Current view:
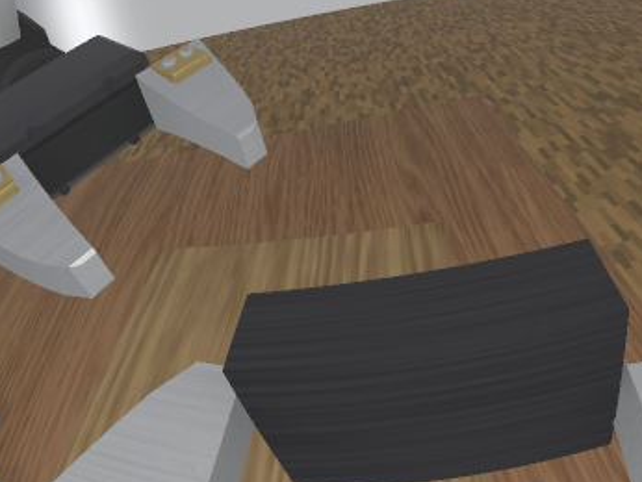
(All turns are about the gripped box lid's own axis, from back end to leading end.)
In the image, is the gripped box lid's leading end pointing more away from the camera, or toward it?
away
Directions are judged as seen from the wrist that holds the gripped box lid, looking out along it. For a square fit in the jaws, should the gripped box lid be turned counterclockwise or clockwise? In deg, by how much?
11° clockwise
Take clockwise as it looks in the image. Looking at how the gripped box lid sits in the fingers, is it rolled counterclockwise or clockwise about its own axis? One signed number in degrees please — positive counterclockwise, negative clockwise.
+11
